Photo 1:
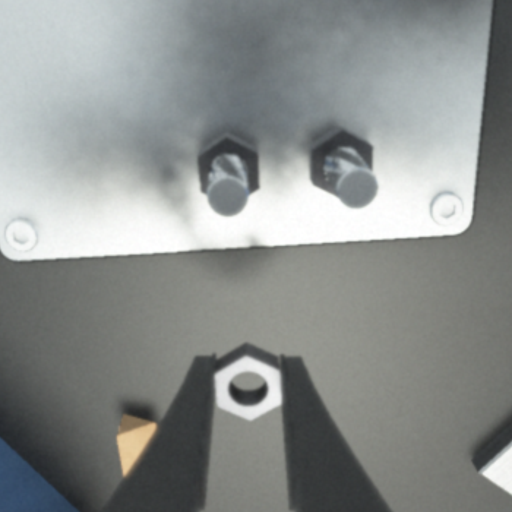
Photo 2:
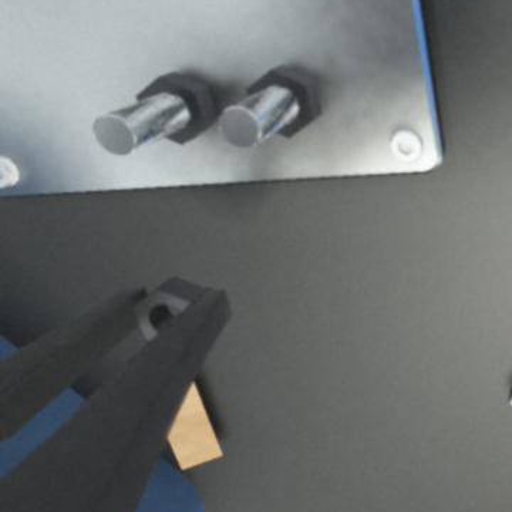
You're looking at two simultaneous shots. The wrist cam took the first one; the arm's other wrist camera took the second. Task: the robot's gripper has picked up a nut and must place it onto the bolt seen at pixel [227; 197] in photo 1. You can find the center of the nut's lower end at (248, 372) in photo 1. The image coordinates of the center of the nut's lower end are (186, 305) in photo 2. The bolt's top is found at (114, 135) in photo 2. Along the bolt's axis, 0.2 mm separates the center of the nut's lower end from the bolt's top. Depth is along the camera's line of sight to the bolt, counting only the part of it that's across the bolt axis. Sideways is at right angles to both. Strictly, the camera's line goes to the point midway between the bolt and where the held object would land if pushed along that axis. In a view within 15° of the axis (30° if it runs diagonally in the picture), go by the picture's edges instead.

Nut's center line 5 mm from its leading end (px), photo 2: (169, 321)
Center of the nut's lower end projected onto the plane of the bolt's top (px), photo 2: (187, 304)

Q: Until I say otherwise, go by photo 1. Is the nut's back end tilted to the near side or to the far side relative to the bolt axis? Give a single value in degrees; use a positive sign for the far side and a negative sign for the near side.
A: 0
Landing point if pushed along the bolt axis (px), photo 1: (248, 372)
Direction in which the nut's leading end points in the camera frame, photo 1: [0.00, -0.47, 0.88]

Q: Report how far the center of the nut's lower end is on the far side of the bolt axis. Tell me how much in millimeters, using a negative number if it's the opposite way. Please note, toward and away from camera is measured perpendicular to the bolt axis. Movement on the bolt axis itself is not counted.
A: 27.4
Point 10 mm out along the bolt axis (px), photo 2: (67, 155)
